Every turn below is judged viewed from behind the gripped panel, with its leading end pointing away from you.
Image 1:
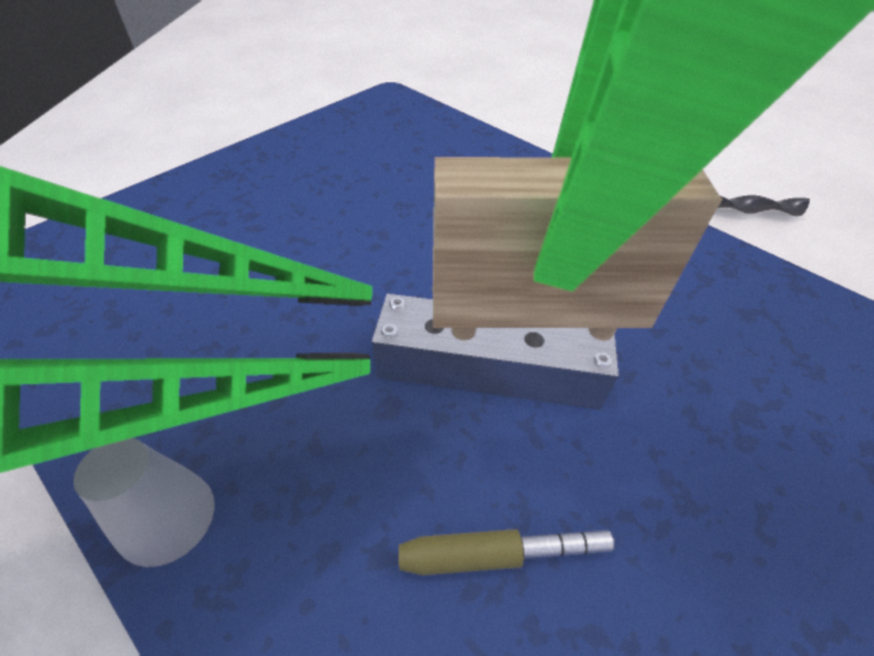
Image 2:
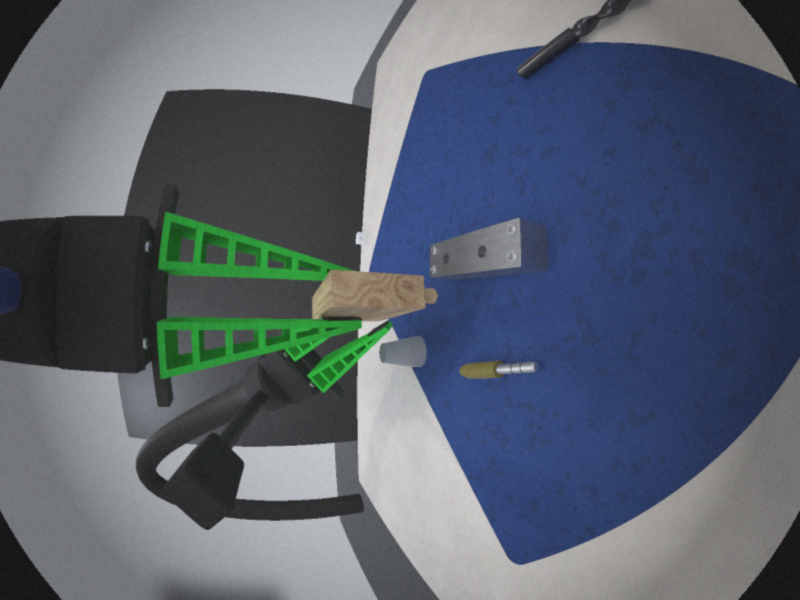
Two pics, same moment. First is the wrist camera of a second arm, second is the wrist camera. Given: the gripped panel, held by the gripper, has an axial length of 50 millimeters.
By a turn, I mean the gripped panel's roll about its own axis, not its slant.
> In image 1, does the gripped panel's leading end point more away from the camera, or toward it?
Away
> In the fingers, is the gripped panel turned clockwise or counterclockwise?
Counterclockwise
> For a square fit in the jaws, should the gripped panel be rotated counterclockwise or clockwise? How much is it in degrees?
Clockwise, 10°
